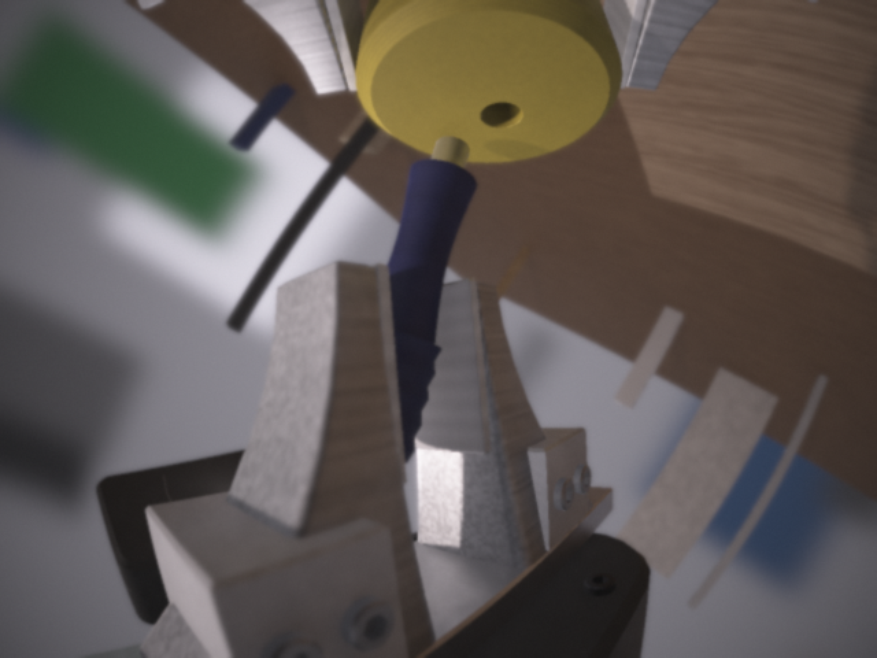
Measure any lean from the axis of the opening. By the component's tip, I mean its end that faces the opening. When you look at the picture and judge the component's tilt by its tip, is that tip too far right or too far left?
The tip is too far right.
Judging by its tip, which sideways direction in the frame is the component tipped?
Right
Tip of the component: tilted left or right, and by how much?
Right by 15°
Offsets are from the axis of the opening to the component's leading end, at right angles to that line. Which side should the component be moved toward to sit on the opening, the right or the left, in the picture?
right
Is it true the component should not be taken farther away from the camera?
Yes
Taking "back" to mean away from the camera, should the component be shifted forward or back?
forward
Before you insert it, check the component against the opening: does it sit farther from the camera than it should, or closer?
Farther
